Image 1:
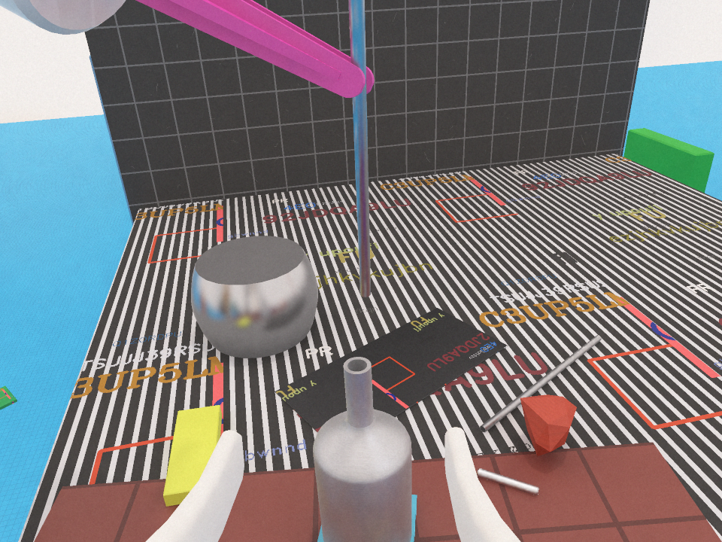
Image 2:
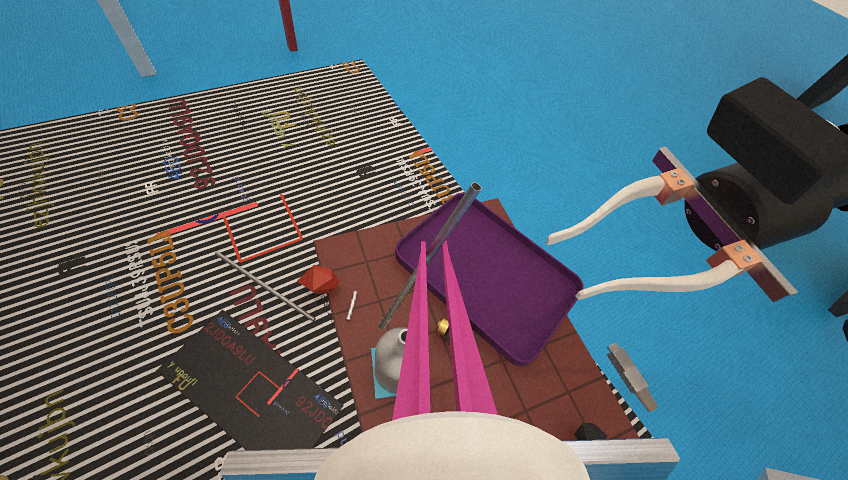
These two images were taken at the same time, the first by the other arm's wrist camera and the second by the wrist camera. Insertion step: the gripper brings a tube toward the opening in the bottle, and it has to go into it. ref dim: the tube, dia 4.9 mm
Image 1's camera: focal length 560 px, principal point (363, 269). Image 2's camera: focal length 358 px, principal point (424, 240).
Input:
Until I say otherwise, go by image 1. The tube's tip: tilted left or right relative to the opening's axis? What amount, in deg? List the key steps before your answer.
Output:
Tip at (365, 293)
50 mm back along its center line: (362, 203)
If it were straight, that would be at (360, 187)
The difference has a component of 1.1 px right
At about 2.51 px/mm, that's 1.1 / 2.51 = 0.4 mm
Its upper end leans asin(0.4 / 50) = 0° that way
Answer: 0 degrees

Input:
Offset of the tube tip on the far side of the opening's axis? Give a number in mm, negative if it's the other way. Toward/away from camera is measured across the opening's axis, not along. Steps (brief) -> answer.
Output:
Image 1: tip at (365, 293), opening at (357, 365)
Image 2: tip at (381, 326), opening at (406, 336)
Let g be the gap along the axis, d the offset away from image 1's camera, and s the offset to the right in image 1
s ≈ 5.4 mm
In image 1 it looks 31.6 mm out along the axis: 0.79 g + 0.61 d - 0.01 s = 31.6
In image 2 it looks -19.0 mm across the axis (right is positive): -0.84 d - 0.54 s = -19.0
Solving: g = 25.3 mm, d = 19.1 mm
Answer: +19.1

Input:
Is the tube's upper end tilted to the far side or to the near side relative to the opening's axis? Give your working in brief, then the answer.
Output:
If it were straight, the tube would be seen about 60° from end-on
It's seen about 45° from end-on
Its upper end leans 60 - 45 = 15° to the near side, so its tip points to the far side
Answer: near side
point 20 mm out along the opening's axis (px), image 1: (355, 327)
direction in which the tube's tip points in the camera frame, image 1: [0.02, 0.73, 0.68]
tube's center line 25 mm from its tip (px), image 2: (391, 311)
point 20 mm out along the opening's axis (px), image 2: (408, 328)
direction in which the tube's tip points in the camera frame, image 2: [-0.36, 0.58, 0.73]
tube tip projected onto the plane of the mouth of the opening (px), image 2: (380, 337)
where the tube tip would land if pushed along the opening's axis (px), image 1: (367, 339)

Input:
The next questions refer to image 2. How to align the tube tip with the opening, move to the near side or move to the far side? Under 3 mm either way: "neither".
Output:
far side

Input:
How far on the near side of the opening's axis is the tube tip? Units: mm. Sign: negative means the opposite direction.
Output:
+3.8

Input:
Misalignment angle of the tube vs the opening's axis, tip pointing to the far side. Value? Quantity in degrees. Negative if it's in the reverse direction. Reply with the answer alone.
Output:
-7

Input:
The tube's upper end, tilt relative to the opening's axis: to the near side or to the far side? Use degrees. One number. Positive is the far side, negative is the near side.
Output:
+7
